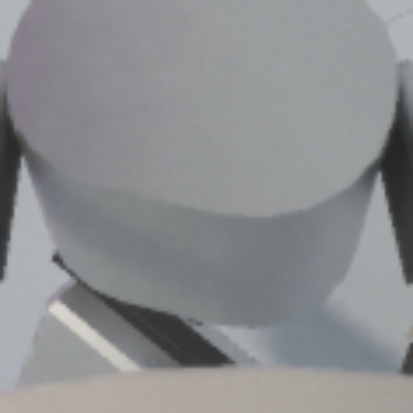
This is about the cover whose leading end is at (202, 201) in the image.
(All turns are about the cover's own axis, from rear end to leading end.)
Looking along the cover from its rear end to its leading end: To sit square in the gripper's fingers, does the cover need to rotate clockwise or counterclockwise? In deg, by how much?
counterclockwise, 15.1°
